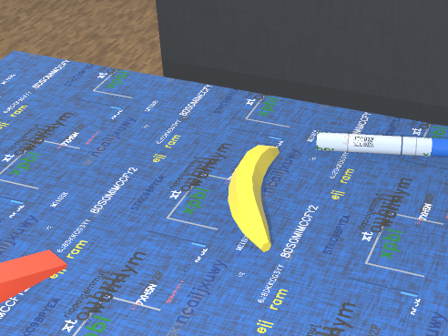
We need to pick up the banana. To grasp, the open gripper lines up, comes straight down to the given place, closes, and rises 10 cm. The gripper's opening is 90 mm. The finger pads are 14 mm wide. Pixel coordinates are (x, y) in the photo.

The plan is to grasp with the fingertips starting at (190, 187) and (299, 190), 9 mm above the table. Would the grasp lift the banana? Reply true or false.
true
